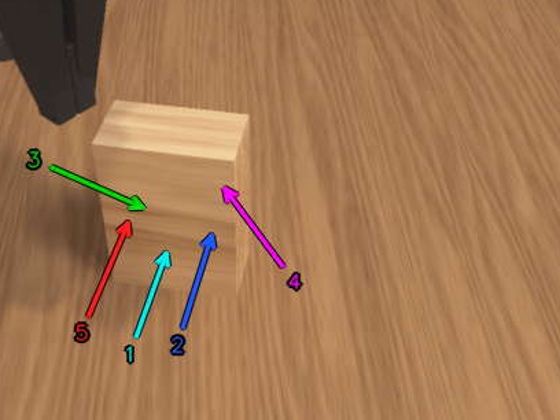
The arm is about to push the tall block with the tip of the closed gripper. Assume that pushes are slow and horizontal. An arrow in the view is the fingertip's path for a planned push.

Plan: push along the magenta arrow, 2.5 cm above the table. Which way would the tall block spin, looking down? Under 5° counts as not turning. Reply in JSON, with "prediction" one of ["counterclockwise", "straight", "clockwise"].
{"prediction": "counterclockwise"}
